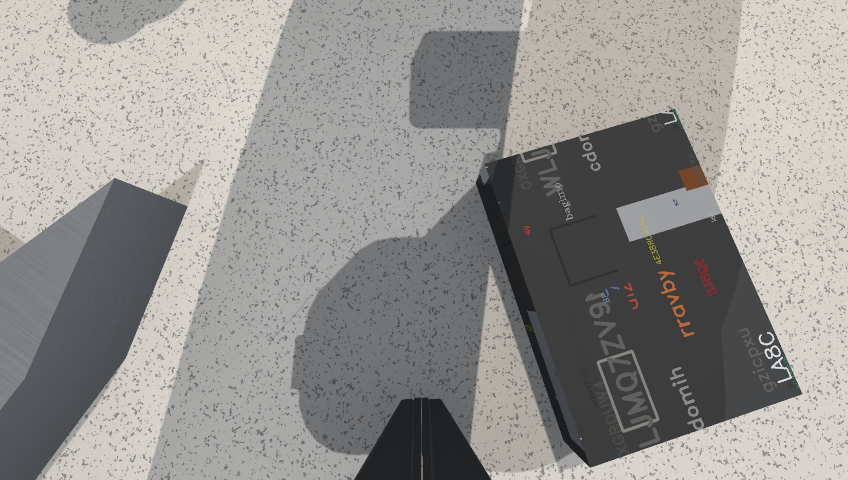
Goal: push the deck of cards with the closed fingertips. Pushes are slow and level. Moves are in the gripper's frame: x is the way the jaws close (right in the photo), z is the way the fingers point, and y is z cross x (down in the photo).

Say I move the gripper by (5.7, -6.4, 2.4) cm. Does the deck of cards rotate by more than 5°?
Yes

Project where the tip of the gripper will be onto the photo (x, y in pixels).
(590, 197)

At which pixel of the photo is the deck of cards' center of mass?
(619, 275)
